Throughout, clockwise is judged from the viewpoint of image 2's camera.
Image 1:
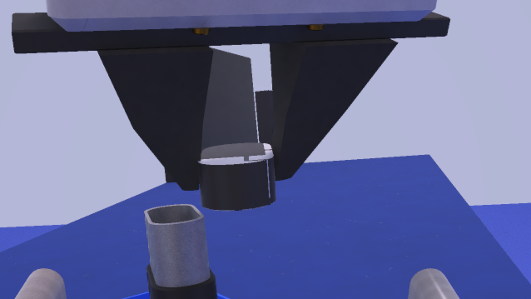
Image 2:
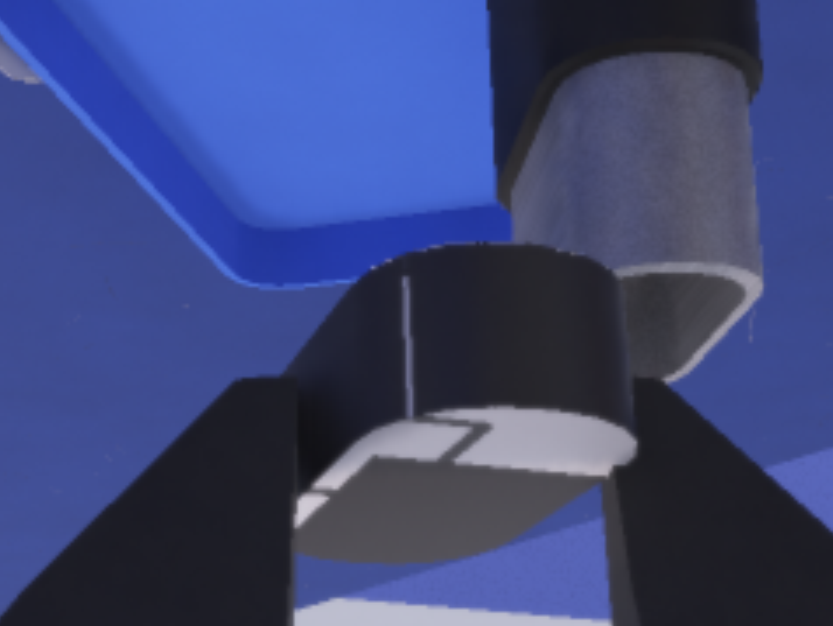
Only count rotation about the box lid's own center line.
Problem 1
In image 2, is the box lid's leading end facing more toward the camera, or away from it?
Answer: Away

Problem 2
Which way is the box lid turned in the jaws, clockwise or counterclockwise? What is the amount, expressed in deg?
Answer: 19° clockwise
